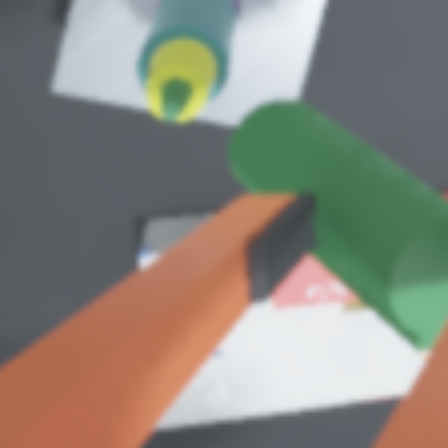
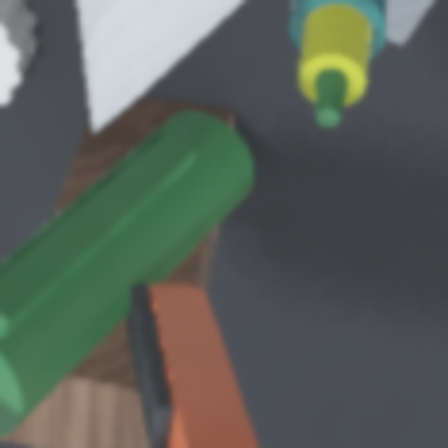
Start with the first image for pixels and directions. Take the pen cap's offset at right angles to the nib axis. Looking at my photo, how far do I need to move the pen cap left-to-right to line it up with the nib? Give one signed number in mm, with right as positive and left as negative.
-13.9 mm

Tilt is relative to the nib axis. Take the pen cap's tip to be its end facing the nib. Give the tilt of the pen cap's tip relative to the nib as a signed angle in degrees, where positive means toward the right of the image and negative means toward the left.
-20.7°

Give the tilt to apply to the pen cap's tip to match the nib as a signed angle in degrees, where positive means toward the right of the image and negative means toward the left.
+20.7°
